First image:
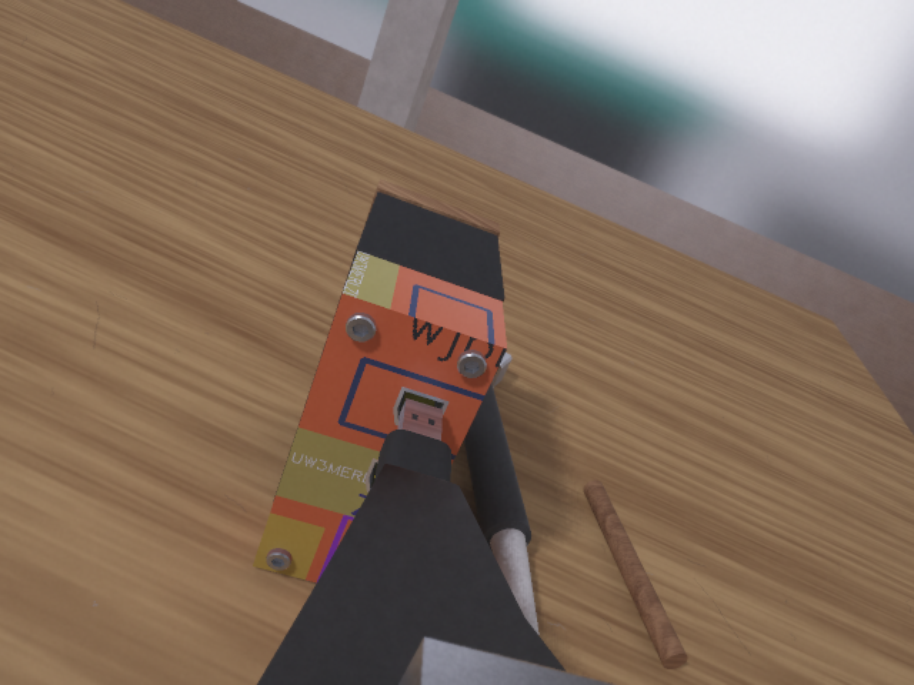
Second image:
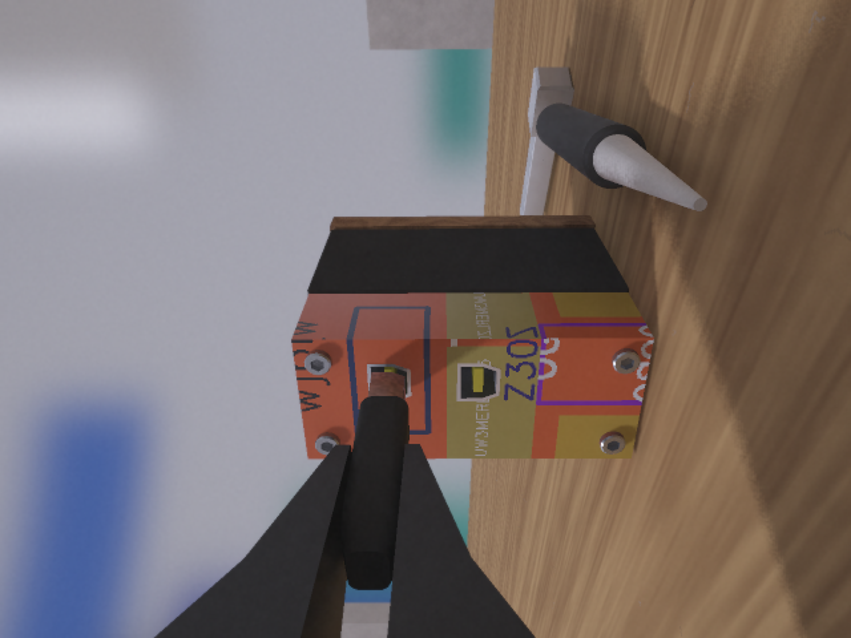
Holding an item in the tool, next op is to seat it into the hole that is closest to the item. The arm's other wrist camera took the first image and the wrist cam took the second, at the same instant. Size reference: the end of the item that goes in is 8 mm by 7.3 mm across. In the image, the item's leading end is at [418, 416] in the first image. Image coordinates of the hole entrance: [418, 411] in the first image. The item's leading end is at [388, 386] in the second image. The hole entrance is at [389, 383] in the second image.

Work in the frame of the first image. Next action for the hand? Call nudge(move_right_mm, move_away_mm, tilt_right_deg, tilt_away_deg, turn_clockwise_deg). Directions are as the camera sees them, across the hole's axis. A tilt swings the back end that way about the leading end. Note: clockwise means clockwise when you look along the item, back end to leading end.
nudge(-0.3, -0.1, 0, 0, 0)
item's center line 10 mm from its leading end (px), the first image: [415, 446]
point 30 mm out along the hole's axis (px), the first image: [407, 512]
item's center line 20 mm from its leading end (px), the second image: [382, 445]
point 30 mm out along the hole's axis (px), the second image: [378, 476]
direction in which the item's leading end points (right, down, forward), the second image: [0.01, -0.49, 0.87]
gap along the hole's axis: 1.6 mm
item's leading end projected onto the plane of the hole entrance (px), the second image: [389, 382]
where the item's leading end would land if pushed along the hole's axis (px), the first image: [419, 412]
